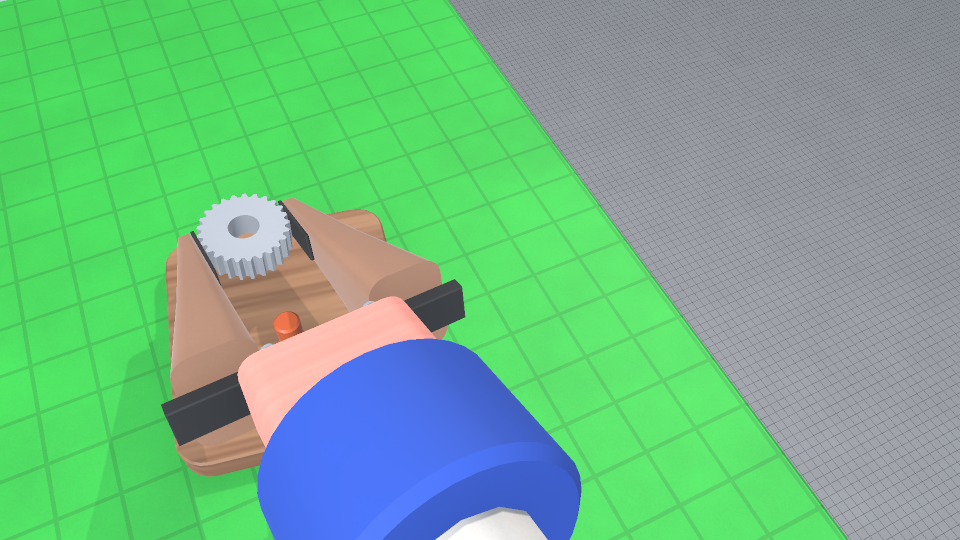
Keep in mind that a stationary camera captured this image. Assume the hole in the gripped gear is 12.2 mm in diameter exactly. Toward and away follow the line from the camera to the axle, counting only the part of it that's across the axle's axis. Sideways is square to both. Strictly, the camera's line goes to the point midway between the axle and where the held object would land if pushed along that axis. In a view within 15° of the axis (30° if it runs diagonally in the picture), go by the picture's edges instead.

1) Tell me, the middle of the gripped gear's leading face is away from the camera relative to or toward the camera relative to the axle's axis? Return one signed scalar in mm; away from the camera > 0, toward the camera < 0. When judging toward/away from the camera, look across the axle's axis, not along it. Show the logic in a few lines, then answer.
Leading end at (248, 244), axle at (286, 321)
Gap along the axis ≈ 3.3 mm
Pushed straight on, it lands at (249, 249)
Its miss has a component of 79.3 px away from the camera
Scale that way ≈ 2.02 px/mm
Offset = 79.3 / 2.02 = 39.3 mm
So: 39.3
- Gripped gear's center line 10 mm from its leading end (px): (244, 228)
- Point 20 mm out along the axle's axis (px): (276, 291)
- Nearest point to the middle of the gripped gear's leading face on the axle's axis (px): (284, 316)
